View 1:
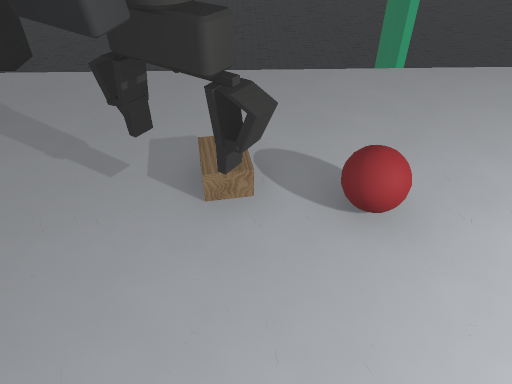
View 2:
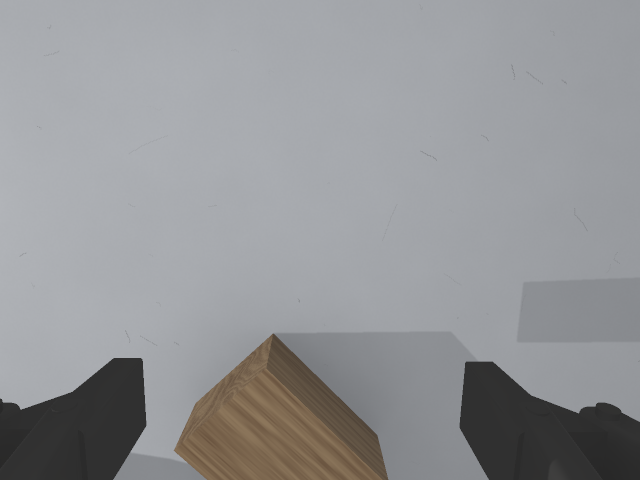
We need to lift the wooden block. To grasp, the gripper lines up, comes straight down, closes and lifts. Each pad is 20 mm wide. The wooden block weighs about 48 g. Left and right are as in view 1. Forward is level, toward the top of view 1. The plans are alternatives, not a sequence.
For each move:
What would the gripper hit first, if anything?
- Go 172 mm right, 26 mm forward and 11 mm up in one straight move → Nothing
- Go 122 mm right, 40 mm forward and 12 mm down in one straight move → The ball
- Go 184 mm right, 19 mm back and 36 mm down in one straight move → The ball
